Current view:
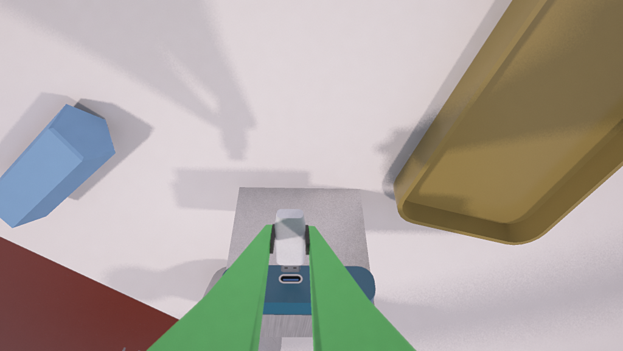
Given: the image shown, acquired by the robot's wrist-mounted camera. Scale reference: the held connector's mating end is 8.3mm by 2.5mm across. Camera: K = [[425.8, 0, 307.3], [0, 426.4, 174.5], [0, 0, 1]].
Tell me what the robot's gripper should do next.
It's lined up and straight, so guide it straight in.
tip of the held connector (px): (290, 269)
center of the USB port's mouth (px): (290, 278)
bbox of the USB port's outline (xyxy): [280, 275, 300, 281]
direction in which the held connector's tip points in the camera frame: [-0.02, 0.72, 0.69]
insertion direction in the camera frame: [-0.02, 0.72, 0.69]
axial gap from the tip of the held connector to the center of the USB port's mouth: 6.7 mm
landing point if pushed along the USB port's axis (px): (290, 278)
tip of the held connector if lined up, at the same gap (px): (290, 270)
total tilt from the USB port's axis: 0°
